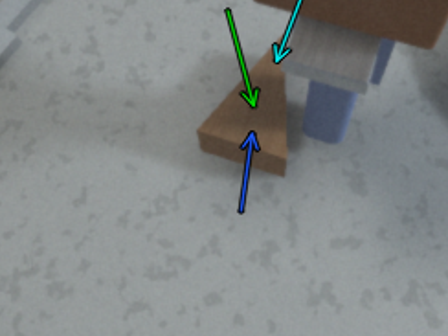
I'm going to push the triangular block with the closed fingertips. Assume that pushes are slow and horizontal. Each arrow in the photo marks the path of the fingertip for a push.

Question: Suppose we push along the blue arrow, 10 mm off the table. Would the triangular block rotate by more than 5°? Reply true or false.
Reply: false
